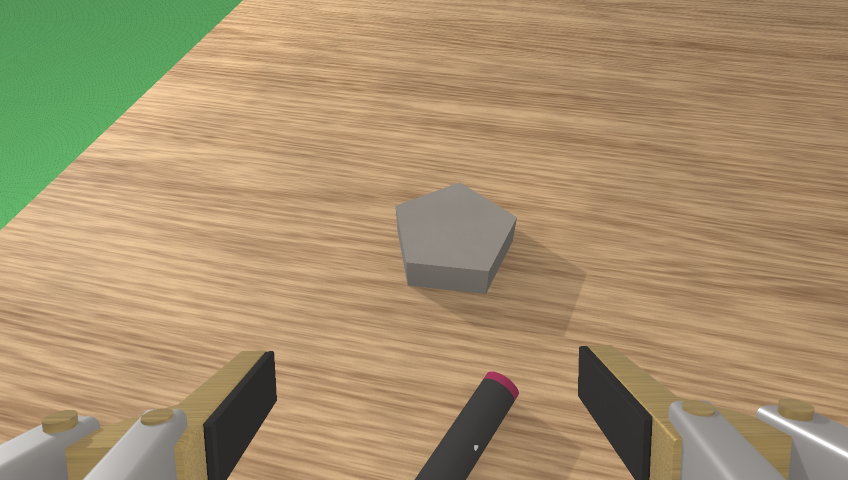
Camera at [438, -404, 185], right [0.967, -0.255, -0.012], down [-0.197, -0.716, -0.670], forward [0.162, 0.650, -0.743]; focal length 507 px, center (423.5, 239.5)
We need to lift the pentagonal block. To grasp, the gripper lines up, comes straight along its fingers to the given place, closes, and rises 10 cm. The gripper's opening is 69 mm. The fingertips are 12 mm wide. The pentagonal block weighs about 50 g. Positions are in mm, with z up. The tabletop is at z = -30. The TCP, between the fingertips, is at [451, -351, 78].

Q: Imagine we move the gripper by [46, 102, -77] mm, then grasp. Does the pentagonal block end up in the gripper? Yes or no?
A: No

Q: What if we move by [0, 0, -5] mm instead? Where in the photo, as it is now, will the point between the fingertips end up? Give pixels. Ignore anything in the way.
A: [427, 382]

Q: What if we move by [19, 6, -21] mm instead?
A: [489, 373]
